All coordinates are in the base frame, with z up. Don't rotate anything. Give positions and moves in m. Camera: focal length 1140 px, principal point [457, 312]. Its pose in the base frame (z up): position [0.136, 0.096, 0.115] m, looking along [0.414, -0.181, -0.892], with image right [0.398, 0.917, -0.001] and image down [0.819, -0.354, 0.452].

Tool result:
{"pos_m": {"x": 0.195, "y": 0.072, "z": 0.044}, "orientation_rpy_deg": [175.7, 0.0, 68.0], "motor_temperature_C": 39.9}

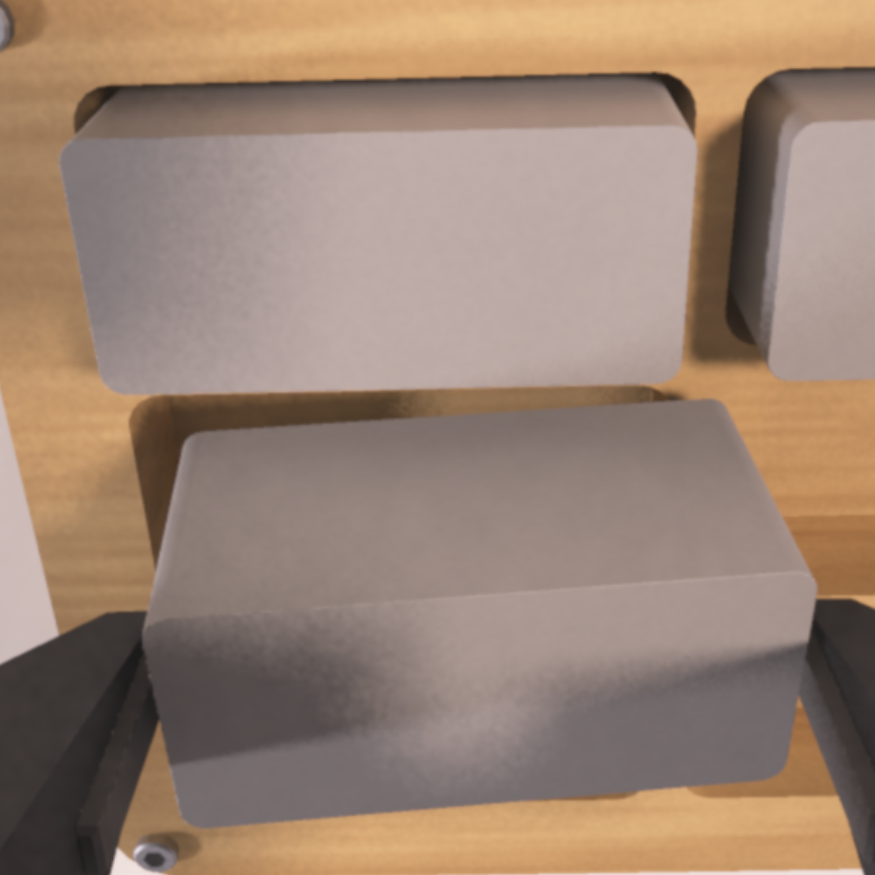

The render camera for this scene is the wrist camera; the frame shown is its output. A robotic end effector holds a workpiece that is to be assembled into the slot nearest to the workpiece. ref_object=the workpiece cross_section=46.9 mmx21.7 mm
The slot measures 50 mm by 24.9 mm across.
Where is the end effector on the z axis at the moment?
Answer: 0.044
